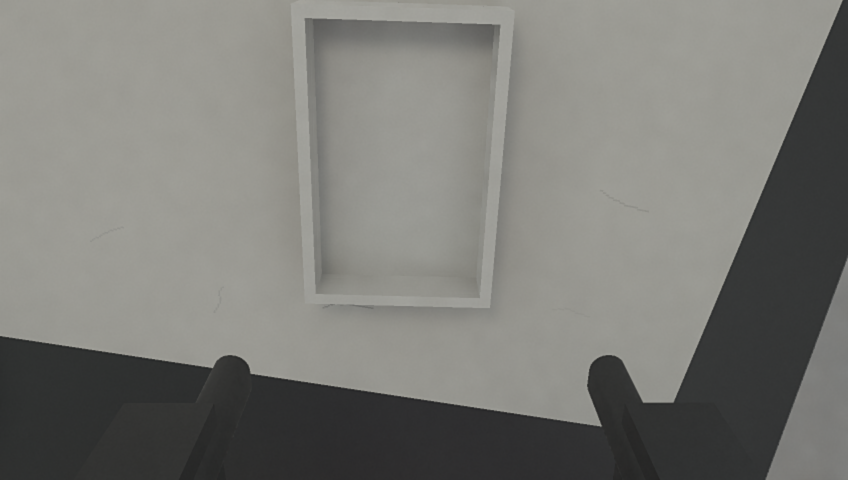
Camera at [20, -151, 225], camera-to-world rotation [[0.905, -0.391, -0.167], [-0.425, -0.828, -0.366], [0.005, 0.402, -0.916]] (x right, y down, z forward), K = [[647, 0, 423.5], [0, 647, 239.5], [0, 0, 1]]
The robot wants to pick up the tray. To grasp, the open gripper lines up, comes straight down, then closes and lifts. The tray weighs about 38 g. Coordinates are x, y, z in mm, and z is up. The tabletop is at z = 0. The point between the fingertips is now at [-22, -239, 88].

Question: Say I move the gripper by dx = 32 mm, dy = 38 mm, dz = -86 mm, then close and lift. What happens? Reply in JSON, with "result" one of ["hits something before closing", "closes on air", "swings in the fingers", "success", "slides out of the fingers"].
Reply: {"result": "hits something before closing"}

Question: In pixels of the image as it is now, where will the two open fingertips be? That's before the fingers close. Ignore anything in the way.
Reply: [333, 109] and [579, 110]

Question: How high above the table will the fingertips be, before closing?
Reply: 2 mm

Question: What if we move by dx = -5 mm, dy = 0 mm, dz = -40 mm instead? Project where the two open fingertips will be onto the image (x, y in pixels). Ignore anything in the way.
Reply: [269, 302] and [541, 302]

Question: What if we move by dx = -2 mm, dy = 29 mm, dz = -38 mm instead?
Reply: [226, 224] and [515, 225]
